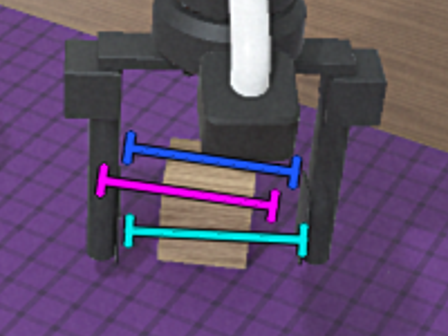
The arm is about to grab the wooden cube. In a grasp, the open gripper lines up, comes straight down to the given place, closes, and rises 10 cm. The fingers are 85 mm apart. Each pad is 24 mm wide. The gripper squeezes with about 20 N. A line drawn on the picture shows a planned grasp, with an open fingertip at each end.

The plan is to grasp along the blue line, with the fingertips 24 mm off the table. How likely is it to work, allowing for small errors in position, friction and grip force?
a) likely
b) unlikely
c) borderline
b
